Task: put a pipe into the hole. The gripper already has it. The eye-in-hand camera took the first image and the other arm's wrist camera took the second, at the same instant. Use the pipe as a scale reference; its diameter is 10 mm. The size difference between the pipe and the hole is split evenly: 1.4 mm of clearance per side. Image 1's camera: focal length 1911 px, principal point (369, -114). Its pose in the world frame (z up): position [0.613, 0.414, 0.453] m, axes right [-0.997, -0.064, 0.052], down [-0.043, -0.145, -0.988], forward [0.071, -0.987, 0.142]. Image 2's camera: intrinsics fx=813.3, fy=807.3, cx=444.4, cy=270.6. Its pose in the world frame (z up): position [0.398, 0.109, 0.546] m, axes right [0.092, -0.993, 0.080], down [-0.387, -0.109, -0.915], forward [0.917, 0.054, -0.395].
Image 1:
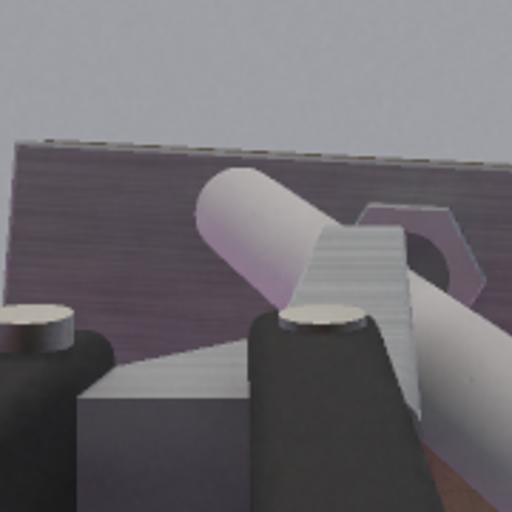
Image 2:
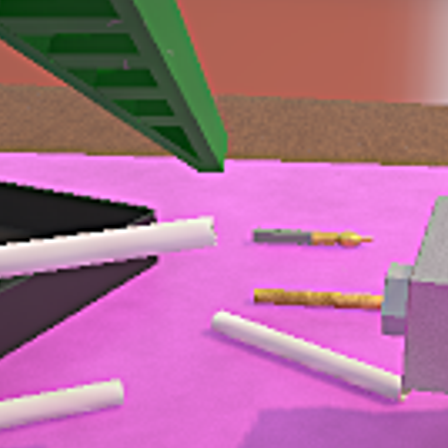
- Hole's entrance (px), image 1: (404, 277)
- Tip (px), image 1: (239, 211)
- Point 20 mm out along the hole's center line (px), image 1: (397, 286)
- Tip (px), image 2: (213, 231)
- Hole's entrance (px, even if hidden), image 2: (386, 298)
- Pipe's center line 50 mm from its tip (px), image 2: (50, 254)
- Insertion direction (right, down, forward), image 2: [0.99, 0.11, -0.05]
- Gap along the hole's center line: 60 mm
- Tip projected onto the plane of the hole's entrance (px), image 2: (395, 251)
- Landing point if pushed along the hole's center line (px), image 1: (294, 202)
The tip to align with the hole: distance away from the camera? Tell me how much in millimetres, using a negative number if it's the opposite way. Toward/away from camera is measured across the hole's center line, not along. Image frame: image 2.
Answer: -11
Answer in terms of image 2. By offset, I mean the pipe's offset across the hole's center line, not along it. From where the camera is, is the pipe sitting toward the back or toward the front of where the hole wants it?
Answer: back
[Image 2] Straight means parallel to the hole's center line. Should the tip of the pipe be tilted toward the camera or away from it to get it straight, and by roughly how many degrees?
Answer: Toward the camera, 16°
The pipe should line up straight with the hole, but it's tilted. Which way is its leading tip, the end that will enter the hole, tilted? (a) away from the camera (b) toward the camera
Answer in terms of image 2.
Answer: a
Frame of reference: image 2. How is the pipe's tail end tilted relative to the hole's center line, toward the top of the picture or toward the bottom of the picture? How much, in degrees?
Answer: Down, 15 degrees
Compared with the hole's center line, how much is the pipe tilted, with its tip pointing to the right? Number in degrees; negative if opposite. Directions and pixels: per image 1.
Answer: -20
